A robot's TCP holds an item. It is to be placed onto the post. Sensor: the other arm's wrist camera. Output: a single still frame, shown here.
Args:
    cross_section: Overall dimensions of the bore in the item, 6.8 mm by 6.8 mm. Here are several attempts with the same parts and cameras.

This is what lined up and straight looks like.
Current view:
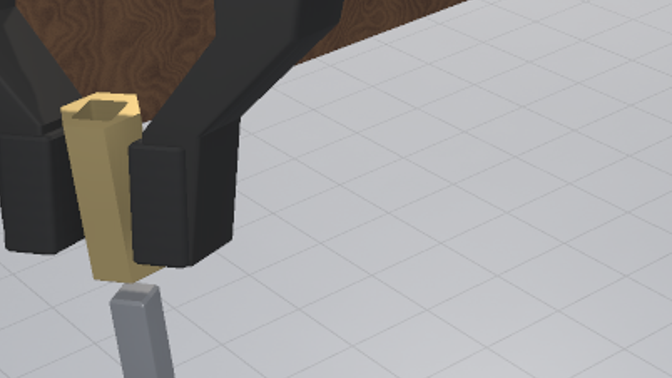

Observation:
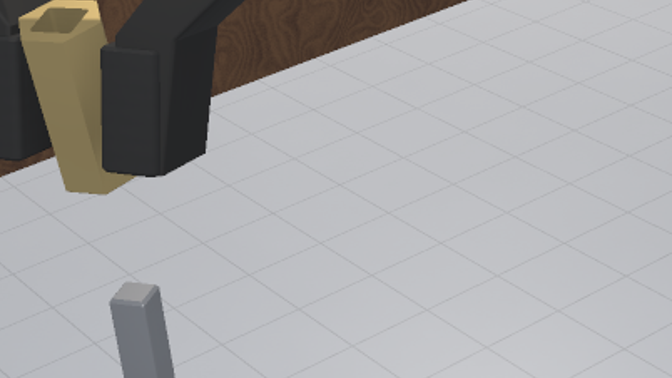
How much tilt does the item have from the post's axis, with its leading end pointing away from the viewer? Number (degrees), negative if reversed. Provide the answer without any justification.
+7.1
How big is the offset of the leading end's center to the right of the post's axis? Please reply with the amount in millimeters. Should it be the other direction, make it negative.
-1
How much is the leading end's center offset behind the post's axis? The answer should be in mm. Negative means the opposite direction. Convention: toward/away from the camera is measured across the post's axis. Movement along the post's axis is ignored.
+1
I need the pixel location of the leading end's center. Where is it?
[101, 172]
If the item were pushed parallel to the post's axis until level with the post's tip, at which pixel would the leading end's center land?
[124, 291]

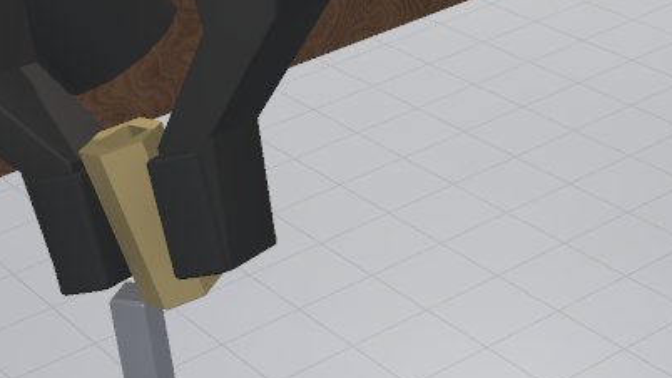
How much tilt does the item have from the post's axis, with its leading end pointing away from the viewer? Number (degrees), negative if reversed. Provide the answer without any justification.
-7.6
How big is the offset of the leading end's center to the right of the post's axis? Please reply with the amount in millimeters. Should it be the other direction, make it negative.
+8
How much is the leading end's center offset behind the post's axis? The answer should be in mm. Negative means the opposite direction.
-5
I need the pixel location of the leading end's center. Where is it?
[184, 289]
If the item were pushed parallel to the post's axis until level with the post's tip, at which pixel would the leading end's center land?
[185, 299]

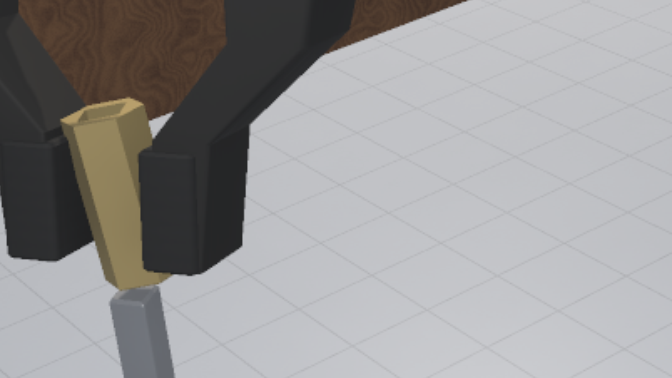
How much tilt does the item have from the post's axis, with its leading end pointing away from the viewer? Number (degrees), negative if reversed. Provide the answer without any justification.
-11.1
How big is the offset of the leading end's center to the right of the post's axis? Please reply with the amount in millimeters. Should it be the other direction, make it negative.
+2
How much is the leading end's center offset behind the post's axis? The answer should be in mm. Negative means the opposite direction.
-2
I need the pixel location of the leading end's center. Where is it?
[146, 274]
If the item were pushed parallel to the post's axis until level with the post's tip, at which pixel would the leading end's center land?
[150, 295]

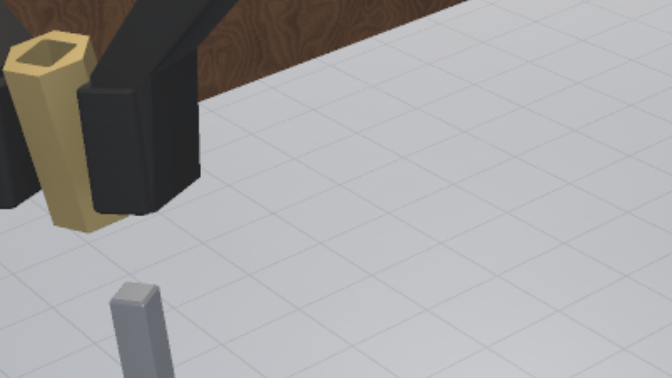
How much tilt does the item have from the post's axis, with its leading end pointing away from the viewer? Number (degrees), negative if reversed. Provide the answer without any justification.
+3.9
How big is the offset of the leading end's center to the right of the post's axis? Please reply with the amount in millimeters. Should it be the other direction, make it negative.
-4
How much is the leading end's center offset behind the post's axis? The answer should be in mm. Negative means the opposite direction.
-7
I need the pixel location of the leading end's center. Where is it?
[95, 209]
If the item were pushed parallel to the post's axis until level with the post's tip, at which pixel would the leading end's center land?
[115, 317]

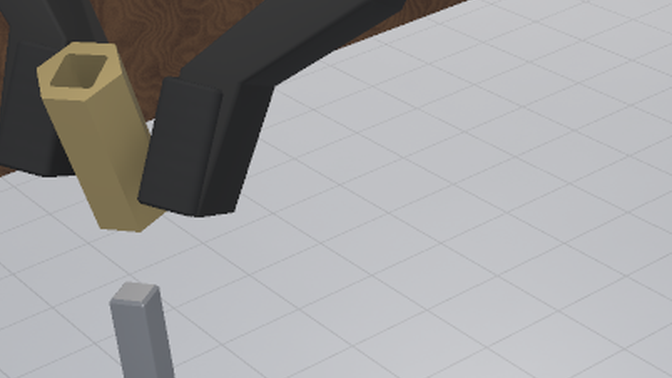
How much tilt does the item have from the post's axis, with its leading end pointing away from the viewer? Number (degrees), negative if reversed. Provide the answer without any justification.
+15.6
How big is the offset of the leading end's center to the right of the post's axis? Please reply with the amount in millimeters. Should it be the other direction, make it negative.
+3
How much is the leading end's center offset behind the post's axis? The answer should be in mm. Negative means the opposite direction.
-8
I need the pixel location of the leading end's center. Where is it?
[134, 203]
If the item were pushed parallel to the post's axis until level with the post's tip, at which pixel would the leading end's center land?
[153, 313]
